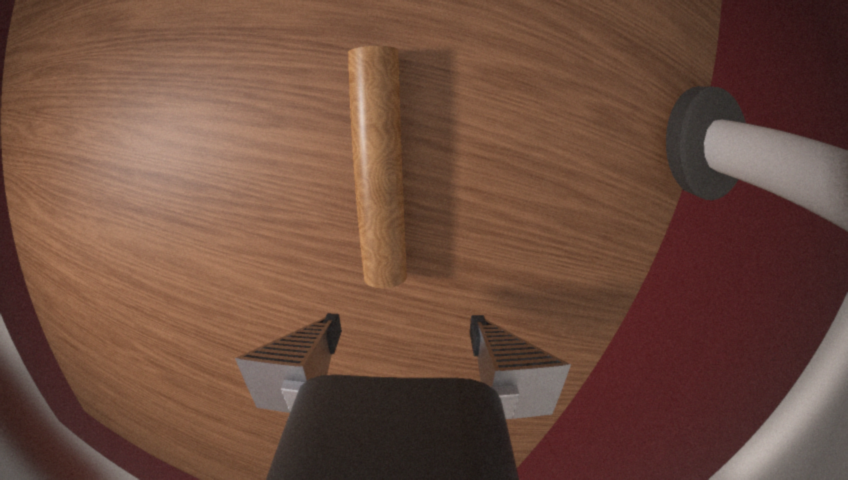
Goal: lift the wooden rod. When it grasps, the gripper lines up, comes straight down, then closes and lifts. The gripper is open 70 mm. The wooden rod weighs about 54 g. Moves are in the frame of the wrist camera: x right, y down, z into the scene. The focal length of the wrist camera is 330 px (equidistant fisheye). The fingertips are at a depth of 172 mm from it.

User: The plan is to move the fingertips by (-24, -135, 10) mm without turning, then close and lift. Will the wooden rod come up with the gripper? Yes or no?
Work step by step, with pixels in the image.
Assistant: Open fingertips: (310, 94) and (424, 88)
Their height above the table: 4 mm
Way in: clear.
The fingers overlap it by 24 mm from their tips.
Width at the pads: 28 mm
Once gripped, the pads press on it head-on.
Weight: about 54 g
Center of mass: (378, 170), 48 mm horizontally from the middle of where it's gripped
The pads can hold that.
Answer: Yes

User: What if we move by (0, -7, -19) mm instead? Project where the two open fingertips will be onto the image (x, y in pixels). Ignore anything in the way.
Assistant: (330, 317) and (475, 319)
